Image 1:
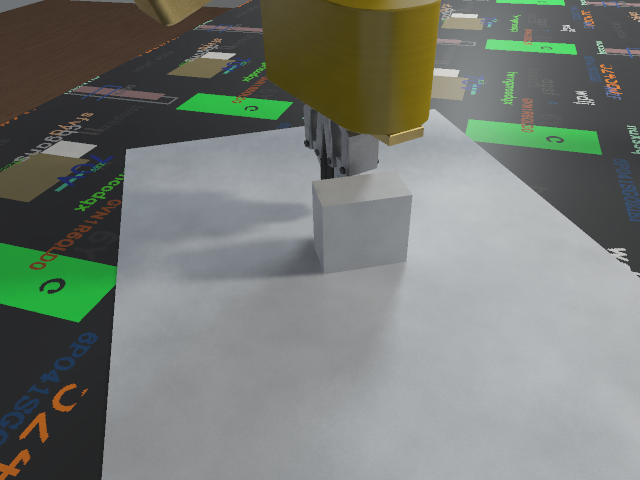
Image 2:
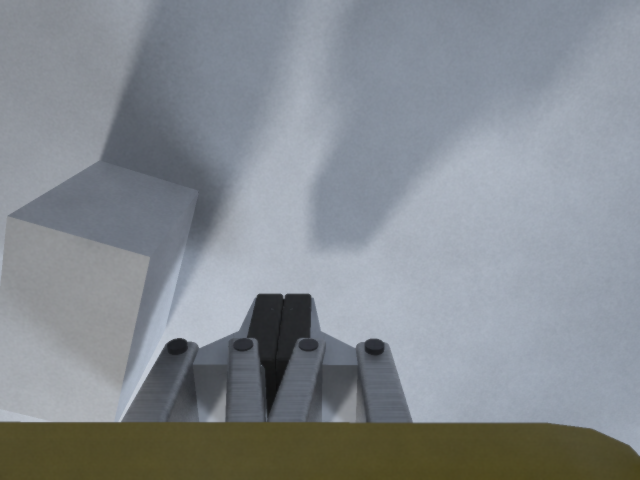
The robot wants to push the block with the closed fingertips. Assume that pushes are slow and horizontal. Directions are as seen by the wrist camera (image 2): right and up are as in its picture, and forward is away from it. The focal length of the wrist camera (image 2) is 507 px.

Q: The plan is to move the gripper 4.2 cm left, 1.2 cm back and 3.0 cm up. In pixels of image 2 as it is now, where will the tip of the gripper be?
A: [123, 221]

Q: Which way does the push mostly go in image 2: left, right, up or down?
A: left

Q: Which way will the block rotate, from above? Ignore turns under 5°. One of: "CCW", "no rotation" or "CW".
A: CCW
